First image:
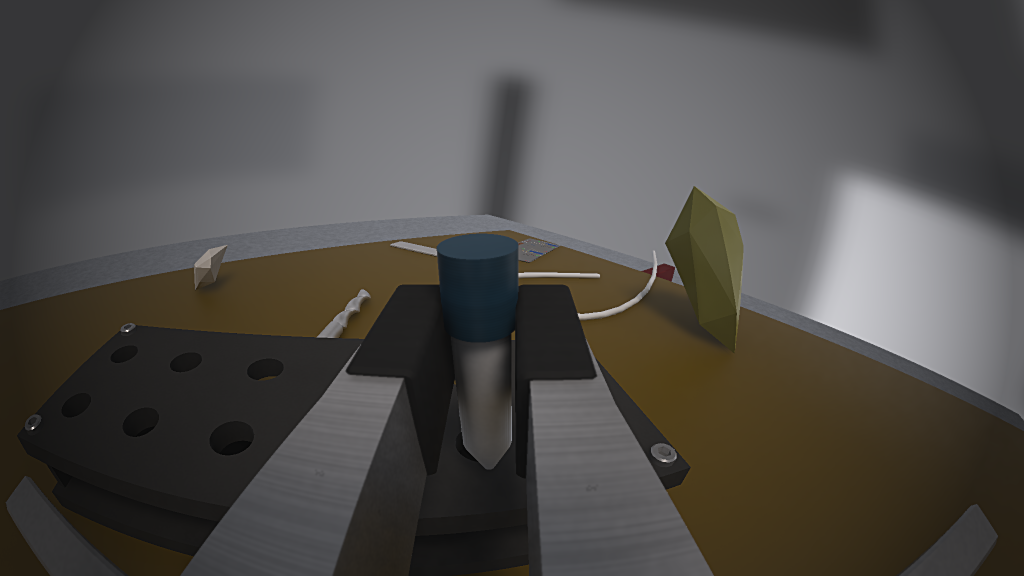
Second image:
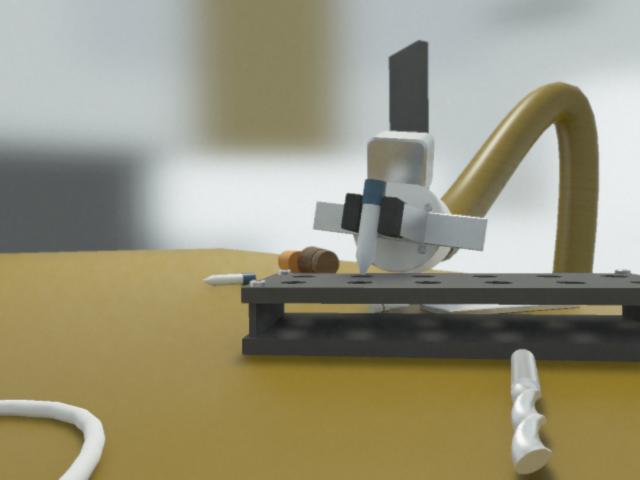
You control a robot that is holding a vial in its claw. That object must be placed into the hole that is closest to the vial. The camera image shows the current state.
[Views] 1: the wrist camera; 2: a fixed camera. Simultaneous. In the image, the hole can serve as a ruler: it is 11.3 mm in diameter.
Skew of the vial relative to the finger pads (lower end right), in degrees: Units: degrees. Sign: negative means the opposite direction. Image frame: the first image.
0
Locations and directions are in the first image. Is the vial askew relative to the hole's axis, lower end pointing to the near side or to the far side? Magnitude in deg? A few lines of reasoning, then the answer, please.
Lower end at (489, 465)
30 mm back along its center line: (481, 345)
If it were straight, that would be at (507, 338)
The difference has a component of 8.8 px to the near side
At about 2.96 px/mm, that's 8.8 / 2.96 = 3.0 mm
Its upper end leans asin(3.0 / 30) = 6° that way, so its lower end points to the far side
Answer: far side, 6 degrees
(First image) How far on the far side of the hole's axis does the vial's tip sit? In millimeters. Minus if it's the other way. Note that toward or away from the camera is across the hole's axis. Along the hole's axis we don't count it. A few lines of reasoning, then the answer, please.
The first image: lower end at (489, 465), hole at (480, 443)
The second image: lower end at (362, 274), hole at (362, 276)
Let g be the gap along the axis, d the offset away from the first image's camera, and s the offset to the right in the first image
s ≈ 2.3 mm
In the first image it looks -4.3 mm out along the axis: 0.72 g + 0.7 d - 0.01 s = -4.3
In the second image it looks 1.0 mm out along the axis: 1.0 g - 0.08 d + 0.03 s = 1.0
Solving: g = 0.4 mm, d = -6.5 mm
Answer: -6.5
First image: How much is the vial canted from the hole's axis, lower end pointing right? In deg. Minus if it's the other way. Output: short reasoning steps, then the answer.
Lower end at (489, 465)
30 mm back along its center line: (481, 345)
If it were straight, that would be at (507, 338)
The difference has a component of 24.0 px left
At about 6.33 px/mm, that's 24.0 / 6.33 = 3.8 mm
Its upper end leans asin(3.8 / 30) = 7° that way, so its lower end points right
Answer: 7
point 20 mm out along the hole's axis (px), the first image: (489, 368)
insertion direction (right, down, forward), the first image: [-0.13, 0.94, 0.33]
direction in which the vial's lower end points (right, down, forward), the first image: [0.00, 0.91, 0.42]
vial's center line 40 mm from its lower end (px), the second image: (374, 193)
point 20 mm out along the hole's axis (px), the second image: (361, 234)
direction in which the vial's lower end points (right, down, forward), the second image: [-0.14, 0.99, -0.02]
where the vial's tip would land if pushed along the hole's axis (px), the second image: (362, 275)
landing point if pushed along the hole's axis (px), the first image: (488, 466)
